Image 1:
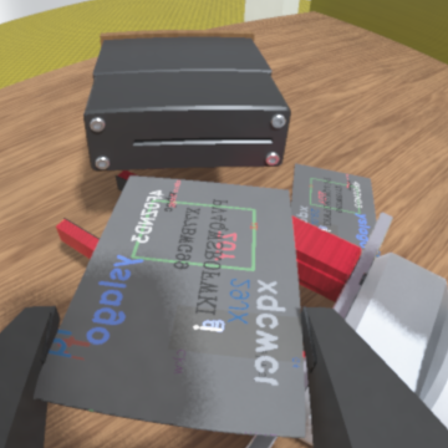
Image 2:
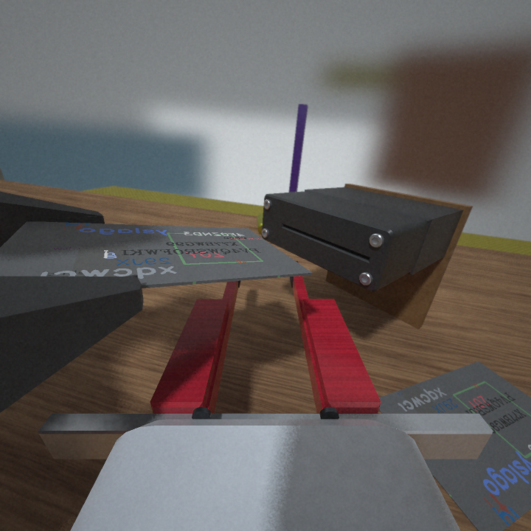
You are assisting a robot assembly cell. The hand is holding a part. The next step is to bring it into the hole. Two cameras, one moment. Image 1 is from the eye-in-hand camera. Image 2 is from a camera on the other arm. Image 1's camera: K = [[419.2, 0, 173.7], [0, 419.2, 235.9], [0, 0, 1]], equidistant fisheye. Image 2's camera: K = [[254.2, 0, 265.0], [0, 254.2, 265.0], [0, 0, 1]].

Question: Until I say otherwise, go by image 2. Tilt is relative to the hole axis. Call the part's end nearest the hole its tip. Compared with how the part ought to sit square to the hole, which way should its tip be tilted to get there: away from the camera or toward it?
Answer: Away from the camera
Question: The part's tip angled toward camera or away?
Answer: toward
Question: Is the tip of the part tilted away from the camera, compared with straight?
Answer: No
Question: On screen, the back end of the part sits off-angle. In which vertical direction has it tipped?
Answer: Up
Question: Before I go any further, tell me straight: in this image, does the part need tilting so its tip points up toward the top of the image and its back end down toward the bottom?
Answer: Yes
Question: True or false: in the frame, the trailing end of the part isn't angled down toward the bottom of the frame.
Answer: True
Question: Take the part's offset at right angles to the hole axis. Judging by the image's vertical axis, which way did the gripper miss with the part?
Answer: Up
